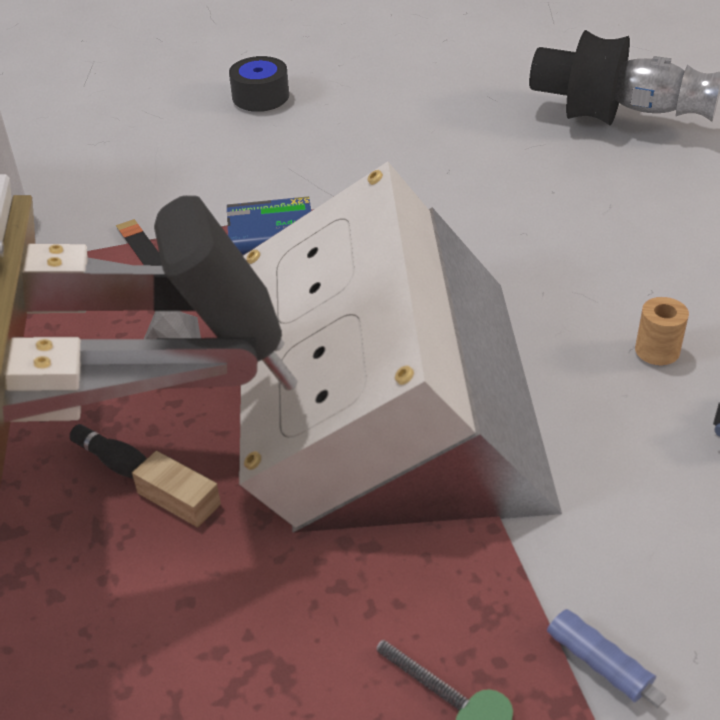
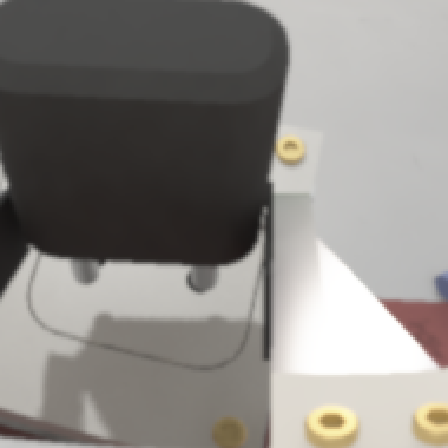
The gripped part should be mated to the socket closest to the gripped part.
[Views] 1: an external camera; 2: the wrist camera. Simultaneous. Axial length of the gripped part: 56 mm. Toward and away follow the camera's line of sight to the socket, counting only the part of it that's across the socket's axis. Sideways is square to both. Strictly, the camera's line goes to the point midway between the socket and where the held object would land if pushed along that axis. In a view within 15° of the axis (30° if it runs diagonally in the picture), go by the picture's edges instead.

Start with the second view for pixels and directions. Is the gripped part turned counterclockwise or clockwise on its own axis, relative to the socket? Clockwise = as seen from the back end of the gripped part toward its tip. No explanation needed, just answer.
counterclockwise

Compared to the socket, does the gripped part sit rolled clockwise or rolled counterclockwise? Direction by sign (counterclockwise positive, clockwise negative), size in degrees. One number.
+11.8

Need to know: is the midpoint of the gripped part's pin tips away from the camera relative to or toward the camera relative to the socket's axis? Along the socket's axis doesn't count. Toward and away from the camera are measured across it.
toward

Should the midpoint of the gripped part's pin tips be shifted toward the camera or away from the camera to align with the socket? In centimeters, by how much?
0.52 cm away

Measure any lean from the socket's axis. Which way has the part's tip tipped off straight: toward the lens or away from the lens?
Toward the lens, by 8.1°.

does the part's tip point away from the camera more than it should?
no

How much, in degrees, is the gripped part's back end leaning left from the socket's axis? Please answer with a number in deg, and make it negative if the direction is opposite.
-4.4

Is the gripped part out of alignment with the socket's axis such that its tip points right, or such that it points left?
left
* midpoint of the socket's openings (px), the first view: (320, 374)
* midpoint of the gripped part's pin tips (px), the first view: (285, 365)
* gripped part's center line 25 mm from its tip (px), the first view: (240, 308)
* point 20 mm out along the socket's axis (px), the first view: (277, 334)
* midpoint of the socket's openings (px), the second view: (147, 267)
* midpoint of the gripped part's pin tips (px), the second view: (145, 277)
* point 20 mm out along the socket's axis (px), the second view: (137, 226)
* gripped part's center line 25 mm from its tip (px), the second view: (138, 193)
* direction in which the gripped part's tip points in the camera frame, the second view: [-0.10, 0.66, 0.75]
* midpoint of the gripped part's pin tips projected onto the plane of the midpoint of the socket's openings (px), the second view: (150, 296)
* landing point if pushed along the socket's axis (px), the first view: (307, 386)

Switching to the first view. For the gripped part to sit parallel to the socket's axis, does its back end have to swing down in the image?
yes

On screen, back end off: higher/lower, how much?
Higher, 8.1°

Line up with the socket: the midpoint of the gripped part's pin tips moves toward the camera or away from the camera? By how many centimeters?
0.08 cm toward

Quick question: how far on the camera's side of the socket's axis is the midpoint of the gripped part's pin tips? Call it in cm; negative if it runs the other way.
-0.08

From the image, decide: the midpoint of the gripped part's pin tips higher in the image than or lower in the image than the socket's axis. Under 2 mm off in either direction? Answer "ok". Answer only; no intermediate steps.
lower

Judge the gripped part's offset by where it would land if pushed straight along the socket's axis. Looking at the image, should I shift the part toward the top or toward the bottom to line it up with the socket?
Shift it toward the top of the image.
